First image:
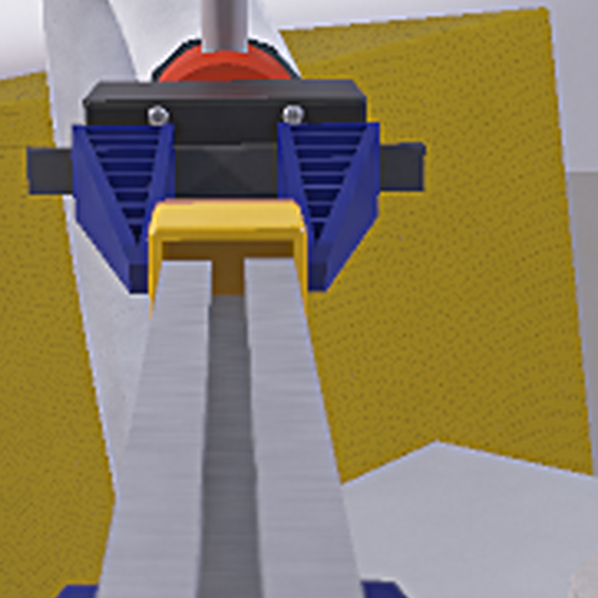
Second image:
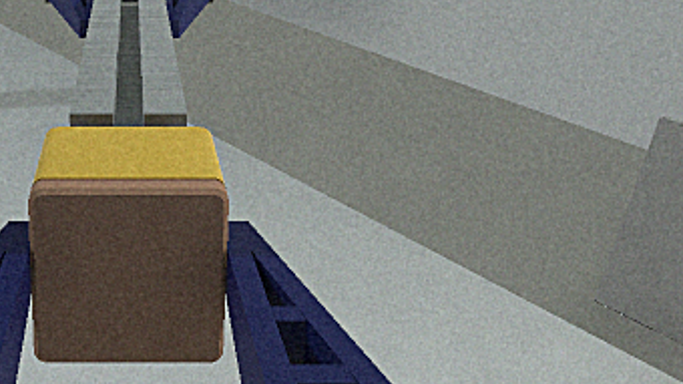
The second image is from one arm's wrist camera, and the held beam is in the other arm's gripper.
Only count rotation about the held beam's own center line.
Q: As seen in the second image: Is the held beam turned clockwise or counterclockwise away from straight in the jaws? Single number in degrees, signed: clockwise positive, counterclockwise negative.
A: 0
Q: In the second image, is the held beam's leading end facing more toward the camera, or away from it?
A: toward
